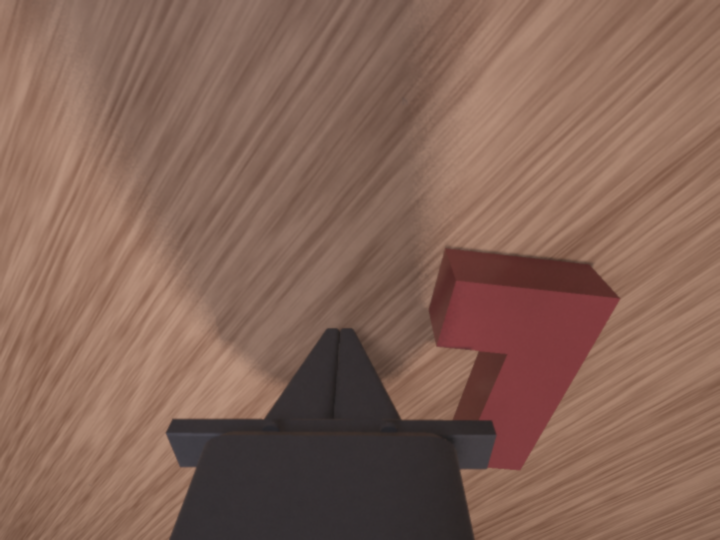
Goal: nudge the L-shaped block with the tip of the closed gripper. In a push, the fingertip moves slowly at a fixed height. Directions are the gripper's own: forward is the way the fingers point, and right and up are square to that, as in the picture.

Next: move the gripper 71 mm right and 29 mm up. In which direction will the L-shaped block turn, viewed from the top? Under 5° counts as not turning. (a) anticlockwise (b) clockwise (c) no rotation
b

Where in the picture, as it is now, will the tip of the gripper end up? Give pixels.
[529, 280]

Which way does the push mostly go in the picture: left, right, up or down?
right
